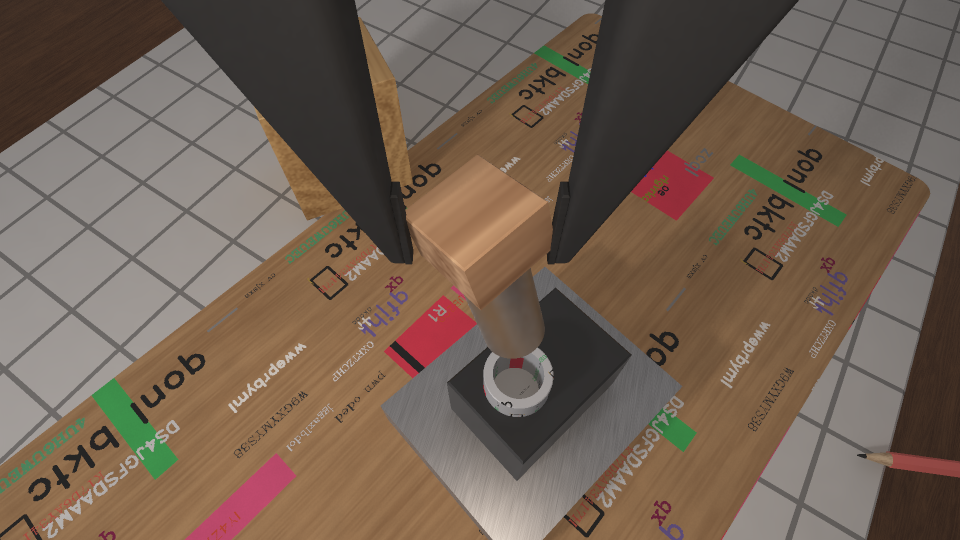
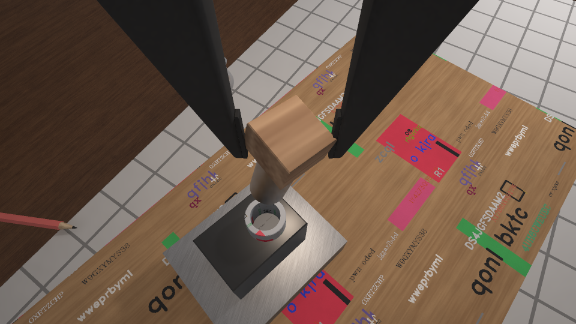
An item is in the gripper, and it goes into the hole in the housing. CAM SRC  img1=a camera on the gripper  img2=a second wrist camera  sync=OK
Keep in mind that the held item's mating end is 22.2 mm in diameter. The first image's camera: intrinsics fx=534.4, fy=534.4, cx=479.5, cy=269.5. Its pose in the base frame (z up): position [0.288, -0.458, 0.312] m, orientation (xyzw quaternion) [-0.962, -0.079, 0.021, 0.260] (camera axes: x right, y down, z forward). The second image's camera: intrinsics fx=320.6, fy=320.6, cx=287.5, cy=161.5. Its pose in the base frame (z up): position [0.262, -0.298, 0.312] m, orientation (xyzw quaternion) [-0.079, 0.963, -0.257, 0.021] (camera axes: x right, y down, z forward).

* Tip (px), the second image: (268, 187)
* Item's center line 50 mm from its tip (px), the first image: (485, 247)
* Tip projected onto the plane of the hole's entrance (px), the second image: (271, 215)
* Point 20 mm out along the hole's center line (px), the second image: (263, 205)
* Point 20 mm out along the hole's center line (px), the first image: (521, 357)
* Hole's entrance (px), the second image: (265, 215)
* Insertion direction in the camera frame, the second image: [0.00, 0.50, 0.87]
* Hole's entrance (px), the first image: (518, 373)
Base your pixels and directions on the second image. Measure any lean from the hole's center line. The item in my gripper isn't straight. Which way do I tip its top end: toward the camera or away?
Away from the camera.
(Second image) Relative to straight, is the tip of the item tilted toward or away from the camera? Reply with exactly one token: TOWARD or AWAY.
AWAY
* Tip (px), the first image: (513, 330)
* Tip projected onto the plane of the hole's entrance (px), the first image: (507, 374)
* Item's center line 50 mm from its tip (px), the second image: (284, 150)
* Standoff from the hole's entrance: 48.1 mm
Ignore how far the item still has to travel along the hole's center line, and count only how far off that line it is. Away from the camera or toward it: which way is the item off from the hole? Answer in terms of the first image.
toward
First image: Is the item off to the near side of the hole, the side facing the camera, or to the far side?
near
